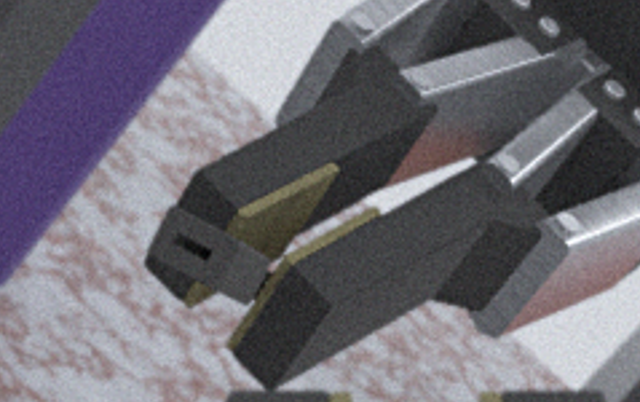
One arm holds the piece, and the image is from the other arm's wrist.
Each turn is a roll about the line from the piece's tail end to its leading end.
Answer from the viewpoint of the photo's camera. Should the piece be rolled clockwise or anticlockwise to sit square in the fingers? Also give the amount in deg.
Clockwise, 16°

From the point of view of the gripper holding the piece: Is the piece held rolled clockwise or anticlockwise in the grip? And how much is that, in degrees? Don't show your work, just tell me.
Clockwise, 16°

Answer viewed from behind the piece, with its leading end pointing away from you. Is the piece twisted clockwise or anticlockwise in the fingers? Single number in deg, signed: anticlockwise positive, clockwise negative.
-16
